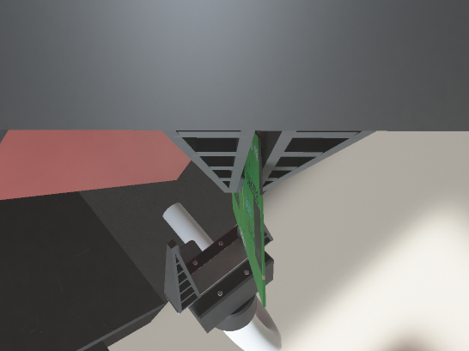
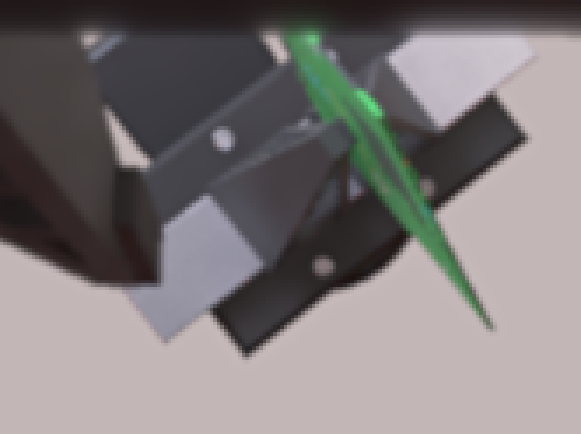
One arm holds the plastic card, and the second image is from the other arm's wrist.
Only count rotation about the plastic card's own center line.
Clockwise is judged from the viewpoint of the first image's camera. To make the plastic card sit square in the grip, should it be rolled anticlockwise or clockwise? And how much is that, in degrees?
4° clockwise
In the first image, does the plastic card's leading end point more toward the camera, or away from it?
away
